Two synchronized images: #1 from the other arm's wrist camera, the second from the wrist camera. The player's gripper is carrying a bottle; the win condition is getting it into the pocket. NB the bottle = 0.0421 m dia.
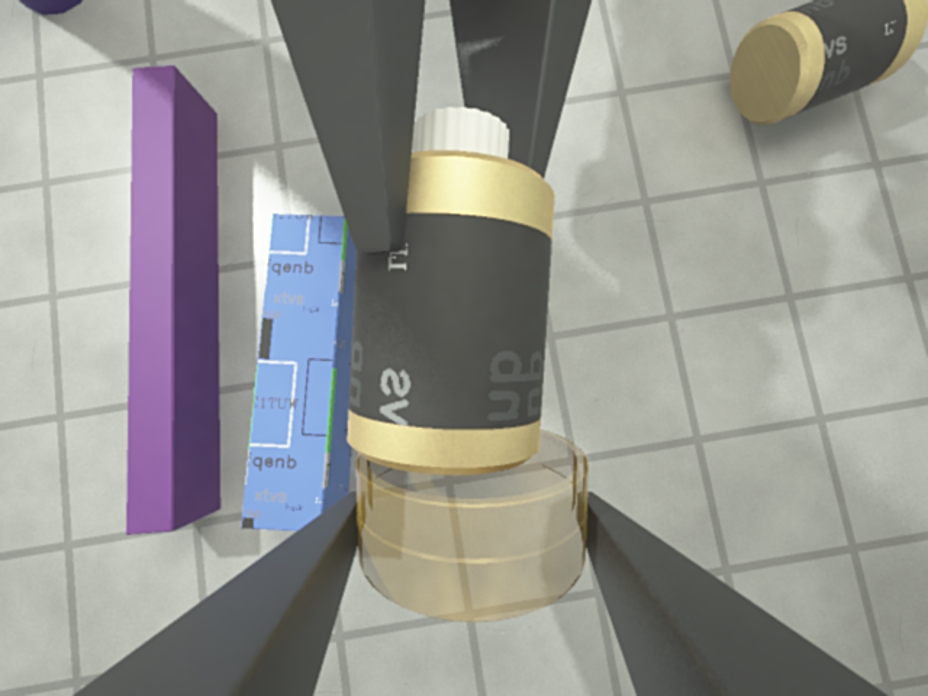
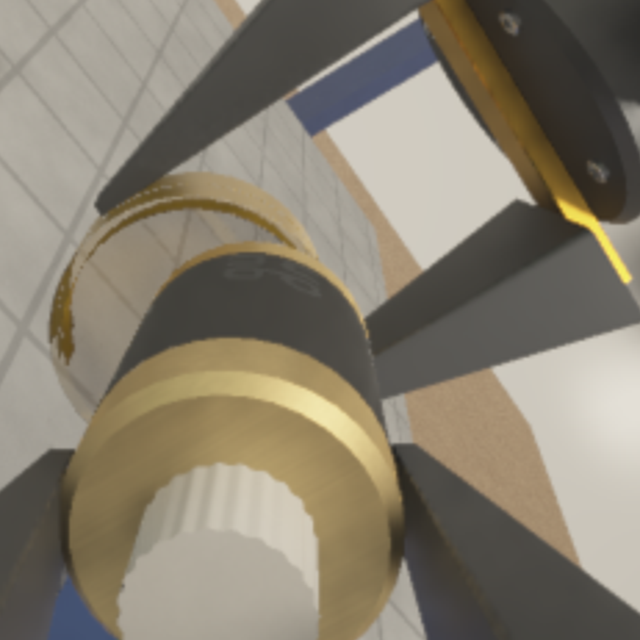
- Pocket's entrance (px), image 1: (471,451)
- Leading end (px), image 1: (443,446)
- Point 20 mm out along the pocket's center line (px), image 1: (471,371)
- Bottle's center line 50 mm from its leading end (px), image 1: (456,223)
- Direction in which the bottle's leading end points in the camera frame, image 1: [-0.06, 1.00, 0.03]
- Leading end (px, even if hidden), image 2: (254,346)
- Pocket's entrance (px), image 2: (194,337)
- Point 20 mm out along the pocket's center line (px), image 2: (190,384)
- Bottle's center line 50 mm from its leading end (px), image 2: (233,505)
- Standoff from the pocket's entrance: 4.6 mm
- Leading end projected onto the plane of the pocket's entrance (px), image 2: (253,336)
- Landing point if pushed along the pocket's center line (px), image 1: (443,466)
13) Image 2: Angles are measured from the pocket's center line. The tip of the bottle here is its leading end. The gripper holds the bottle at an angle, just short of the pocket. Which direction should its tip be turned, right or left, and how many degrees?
Left, 6 degrees
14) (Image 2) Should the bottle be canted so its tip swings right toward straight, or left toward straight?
Left
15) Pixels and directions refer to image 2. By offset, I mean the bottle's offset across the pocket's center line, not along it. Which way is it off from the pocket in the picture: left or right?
Right
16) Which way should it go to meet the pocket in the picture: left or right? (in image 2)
Left
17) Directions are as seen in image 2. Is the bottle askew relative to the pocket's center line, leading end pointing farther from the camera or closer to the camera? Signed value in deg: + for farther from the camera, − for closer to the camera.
0
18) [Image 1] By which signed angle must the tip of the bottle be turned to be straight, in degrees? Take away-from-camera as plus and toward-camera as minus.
+5°
